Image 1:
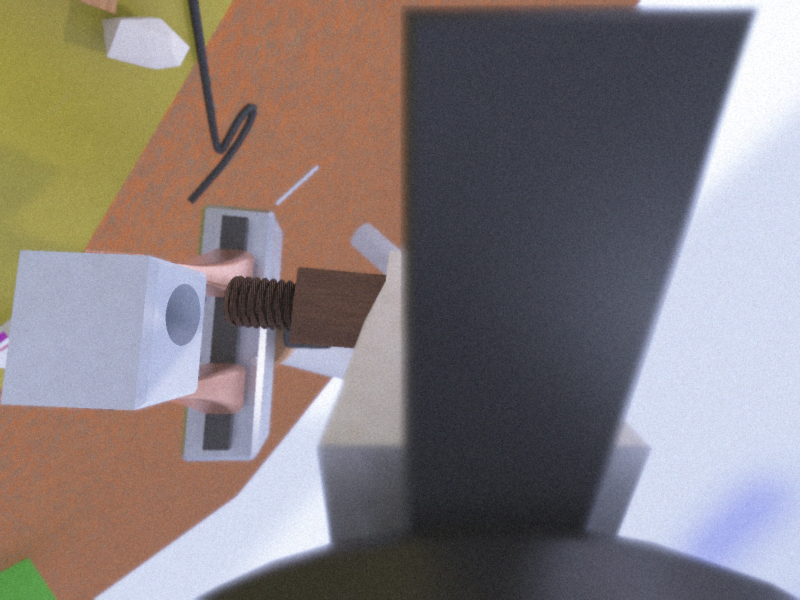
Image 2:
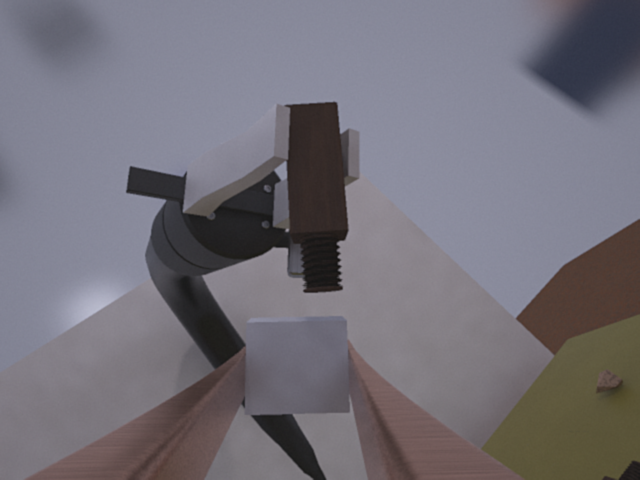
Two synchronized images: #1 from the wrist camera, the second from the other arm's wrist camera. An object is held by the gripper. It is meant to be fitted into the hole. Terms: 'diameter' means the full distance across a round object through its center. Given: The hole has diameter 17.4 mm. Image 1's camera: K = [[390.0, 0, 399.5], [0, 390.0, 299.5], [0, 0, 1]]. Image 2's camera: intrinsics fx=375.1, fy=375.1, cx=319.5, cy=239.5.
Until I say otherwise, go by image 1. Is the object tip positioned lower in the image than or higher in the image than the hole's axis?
Higher

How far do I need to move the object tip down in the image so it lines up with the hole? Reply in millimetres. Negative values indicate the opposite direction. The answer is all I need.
+4.7

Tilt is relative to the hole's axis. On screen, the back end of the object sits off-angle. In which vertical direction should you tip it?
Up

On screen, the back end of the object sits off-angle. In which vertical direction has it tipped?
Down

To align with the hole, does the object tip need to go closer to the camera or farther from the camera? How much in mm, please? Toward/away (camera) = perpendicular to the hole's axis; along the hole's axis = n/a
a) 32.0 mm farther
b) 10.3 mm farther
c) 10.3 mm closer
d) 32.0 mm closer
c

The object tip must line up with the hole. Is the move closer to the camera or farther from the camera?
Closer

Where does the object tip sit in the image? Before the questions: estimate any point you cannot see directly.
(234, 300)

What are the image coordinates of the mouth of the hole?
(184, 314)

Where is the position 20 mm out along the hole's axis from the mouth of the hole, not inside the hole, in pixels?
(255, 317)

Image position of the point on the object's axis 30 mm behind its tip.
(331, 309)

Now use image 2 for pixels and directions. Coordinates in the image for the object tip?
(323, 291)

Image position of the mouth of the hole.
(310, 316)

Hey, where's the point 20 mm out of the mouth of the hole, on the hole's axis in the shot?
(309, 267)

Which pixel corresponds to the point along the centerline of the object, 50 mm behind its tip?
(314, 167)

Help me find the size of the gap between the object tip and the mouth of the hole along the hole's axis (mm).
9.3 mm

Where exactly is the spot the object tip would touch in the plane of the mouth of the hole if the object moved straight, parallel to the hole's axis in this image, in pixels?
(323, 316)

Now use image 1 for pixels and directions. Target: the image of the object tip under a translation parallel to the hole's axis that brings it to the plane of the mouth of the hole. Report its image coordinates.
(203, 299)

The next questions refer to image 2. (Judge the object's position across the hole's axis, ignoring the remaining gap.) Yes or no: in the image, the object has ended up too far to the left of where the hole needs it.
No

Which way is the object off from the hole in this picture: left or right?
right

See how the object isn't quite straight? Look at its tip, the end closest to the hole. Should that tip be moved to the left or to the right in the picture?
Left
